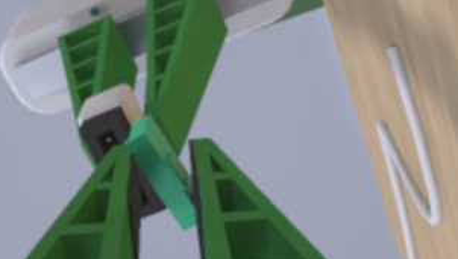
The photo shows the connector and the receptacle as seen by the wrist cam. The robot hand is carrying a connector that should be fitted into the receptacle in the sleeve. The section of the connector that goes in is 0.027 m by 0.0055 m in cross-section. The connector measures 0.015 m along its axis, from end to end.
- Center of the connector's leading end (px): (167, 157)
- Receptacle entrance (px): (123, 170)
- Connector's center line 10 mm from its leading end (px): (165, 174)
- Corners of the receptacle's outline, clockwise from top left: (94, 136), (112, 129), (150, 203), (133, 210)
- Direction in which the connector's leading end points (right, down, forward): [0.06, -0.35, 0.93]
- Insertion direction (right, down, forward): [0.06, -0.35, 0.93]
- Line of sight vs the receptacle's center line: 28°
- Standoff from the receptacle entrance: 18.5 mm
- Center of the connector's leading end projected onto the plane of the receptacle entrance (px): (169, 130)
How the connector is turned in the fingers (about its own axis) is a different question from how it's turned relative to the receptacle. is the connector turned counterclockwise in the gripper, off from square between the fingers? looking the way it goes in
yes
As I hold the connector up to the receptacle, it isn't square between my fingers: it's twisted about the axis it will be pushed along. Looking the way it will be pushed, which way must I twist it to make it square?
Clockwise
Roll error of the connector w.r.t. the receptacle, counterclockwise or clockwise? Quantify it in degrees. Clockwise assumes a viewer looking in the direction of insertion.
7° counterclockwise
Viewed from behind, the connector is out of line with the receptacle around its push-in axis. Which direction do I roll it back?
Clockwise
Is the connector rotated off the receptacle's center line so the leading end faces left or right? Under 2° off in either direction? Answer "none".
none
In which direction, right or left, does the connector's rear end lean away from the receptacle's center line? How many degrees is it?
0°
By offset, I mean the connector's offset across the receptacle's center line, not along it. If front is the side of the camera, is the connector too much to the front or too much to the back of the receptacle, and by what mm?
Too much to the front, 15.7 mm.
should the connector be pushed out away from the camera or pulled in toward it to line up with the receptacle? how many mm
pushed out away from the camera, 15.7 mm
